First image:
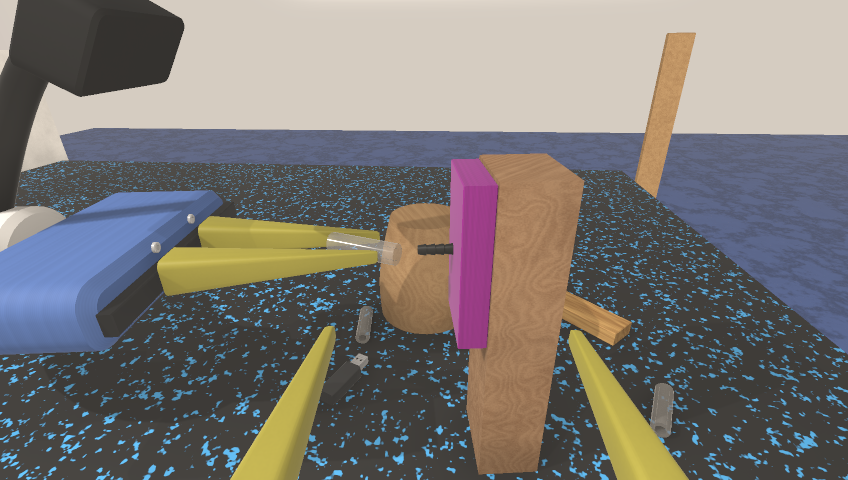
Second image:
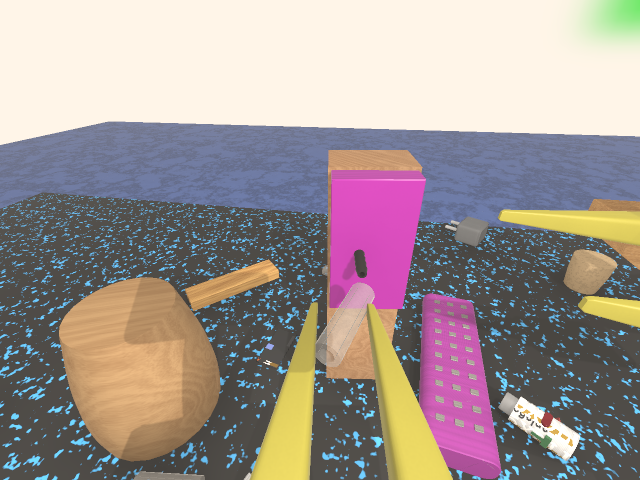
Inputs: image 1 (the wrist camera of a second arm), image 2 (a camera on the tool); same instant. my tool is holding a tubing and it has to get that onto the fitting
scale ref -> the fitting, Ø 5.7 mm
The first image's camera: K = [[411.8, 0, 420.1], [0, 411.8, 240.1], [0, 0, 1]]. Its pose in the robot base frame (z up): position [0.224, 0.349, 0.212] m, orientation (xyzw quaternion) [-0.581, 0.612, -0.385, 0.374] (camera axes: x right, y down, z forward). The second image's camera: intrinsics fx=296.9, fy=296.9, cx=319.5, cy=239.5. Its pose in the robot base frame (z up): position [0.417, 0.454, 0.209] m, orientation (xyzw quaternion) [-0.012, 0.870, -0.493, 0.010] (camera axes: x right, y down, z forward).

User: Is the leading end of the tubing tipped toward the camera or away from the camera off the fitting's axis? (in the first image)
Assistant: toward
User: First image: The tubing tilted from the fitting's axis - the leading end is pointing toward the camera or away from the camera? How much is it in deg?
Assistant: 23° toward
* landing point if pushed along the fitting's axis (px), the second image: [361, 278]
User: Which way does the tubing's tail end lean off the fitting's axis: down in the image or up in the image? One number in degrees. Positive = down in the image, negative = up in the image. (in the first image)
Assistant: -11
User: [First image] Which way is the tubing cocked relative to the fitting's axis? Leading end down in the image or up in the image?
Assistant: down
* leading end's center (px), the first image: [397, 254]
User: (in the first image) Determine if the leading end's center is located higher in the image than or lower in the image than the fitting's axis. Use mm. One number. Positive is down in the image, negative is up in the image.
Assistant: 2.0
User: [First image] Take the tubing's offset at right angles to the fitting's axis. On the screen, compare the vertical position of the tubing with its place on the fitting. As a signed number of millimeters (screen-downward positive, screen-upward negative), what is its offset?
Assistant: +2.0 mm
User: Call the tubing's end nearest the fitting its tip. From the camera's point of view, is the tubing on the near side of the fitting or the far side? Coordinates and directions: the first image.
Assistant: The far side.
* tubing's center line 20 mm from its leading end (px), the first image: [361, 247]
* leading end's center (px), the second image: [363, 292]
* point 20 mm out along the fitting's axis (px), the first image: [375, 251]
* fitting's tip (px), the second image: [362, 274]
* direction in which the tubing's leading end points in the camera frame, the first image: [0.92, 0.16, -0.35]
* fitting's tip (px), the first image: [417, 249]
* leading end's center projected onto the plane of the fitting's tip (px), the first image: [417, 254]
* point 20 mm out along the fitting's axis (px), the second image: [366, 304]
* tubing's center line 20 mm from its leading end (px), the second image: [345, 322]
